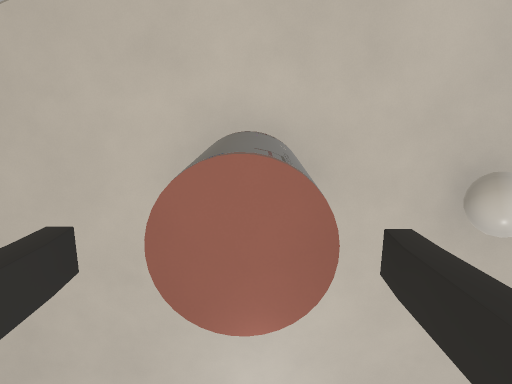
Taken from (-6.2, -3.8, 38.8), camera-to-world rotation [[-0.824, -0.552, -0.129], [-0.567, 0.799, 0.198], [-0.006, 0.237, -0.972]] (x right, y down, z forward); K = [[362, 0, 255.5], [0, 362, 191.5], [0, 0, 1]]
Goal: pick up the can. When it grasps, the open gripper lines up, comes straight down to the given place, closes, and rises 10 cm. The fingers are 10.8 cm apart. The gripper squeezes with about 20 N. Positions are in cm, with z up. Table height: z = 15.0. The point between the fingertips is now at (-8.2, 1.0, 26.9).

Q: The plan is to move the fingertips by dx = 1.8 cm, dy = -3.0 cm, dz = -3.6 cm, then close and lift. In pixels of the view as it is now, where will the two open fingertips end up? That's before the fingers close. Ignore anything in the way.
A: (113, 140) and (365, 142)

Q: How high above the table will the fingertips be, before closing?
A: 8.2 cm

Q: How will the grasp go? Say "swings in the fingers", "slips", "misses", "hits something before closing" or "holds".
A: slips
